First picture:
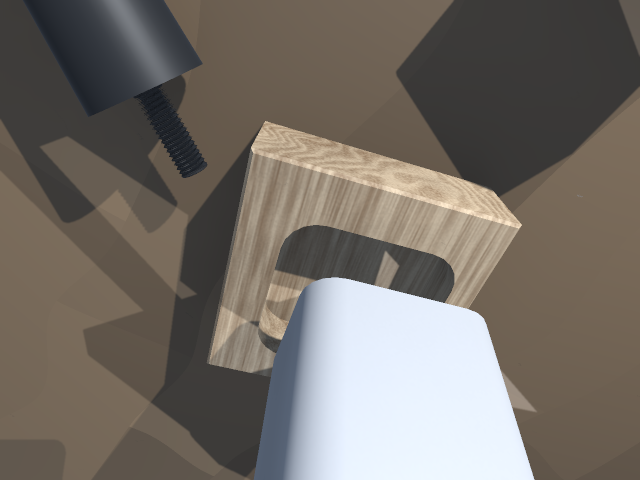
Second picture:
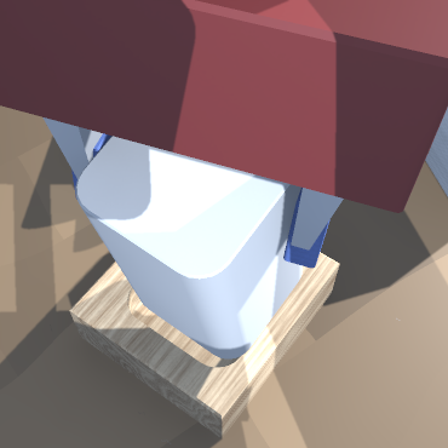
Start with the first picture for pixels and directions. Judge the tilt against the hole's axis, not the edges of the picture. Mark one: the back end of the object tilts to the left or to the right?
left
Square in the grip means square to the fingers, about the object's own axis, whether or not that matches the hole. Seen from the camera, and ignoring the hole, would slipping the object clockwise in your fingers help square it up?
No
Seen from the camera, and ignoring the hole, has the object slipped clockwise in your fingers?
Yes
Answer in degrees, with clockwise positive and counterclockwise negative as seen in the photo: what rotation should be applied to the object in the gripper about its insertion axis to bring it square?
-18°
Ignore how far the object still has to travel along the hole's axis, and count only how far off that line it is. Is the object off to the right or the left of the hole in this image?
The right
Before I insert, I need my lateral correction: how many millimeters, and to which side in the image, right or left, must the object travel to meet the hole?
4.7 mm, left
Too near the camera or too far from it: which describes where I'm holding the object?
Too far from it.
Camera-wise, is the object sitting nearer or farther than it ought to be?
farther
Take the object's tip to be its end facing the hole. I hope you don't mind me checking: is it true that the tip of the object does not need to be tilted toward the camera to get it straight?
Yes
